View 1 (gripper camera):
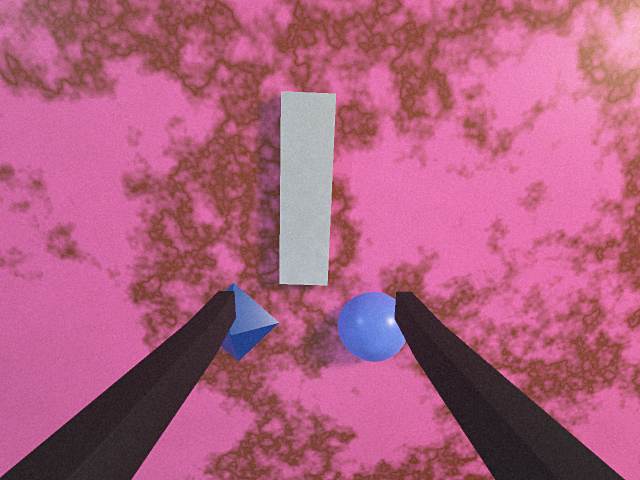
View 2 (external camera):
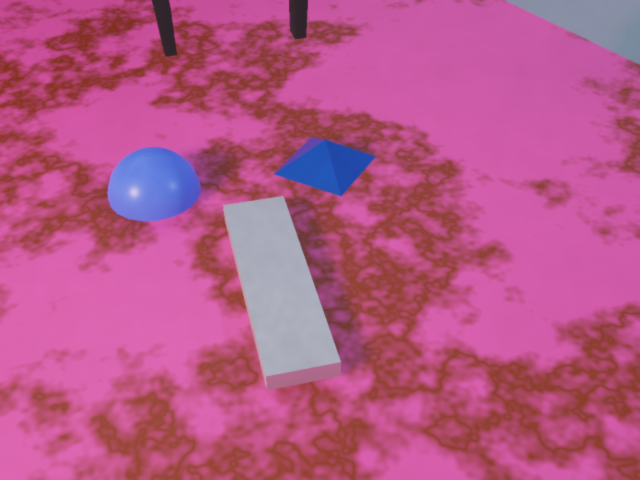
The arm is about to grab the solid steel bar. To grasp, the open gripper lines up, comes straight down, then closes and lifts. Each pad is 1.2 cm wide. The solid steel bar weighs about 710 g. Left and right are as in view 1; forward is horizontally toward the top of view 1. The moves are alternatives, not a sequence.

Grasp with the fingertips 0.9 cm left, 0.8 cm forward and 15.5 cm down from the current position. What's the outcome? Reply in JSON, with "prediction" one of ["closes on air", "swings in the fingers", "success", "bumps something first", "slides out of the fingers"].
{"prediction": "slides out of the fingers"}

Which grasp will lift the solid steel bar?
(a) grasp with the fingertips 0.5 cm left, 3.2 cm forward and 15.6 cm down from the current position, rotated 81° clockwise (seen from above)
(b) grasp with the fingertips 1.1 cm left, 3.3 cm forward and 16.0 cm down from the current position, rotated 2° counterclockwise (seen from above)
(b)

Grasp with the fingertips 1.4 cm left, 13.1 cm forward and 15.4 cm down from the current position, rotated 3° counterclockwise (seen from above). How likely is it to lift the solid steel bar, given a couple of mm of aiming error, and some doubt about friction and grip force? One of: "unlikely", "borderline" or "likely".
unlikely

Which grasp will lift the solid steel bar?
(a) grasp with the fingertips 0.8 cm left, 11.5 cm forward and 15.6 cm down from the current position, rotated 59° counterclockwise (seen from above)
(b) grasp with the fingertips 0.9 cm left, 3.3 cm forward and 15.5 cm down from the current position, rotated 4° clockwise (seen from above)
(b)

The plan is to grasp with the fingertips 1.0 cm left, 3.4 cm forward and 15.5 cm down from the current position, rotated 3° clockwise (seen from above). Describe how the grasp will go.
It's held firmly, and lifts cleanly.
